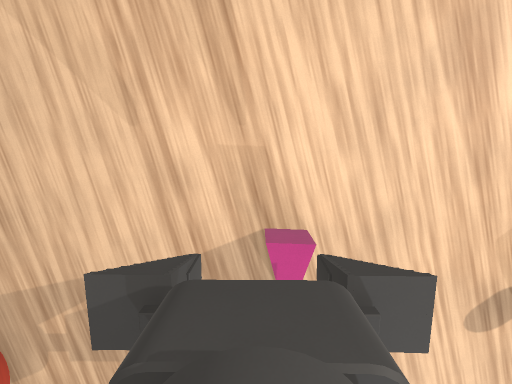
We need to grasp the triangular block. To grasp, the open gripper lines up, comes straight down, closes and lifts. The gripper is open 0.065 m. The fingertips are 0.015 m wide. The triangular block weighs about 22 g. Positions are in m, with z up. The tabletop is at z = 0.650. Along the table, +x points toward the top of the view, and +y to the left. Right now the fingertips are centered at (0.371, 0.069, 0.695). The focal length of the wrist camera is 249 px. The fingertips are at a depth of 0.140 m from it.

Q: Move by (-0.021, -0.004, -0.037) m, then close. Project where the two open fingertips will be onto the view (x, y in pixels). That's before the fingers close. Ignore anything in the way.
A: (219, 270) and (309, 270)

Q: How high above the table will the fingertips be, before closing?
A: 0.008 m

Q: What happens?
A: It's held firmly, and lifts cleanly.

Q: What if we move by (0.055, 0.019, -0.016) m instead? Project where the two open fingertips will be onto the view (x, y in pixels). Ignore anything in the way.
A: (173, 166) and (281, 166)

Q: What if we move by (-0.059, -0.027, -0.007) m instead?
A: (250, 350) and (354, 351)

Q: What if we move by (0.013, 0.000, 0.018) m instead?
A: (192, 257) and (326, 258)

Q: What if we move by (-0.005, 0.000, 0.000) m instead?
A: (201, 273) and (316, 274)

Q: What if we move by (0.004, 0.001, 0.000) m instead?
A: (199, 258) and (315, 259)

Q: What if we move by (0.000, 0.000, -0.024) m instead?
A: (209, 250) and (308, 250)
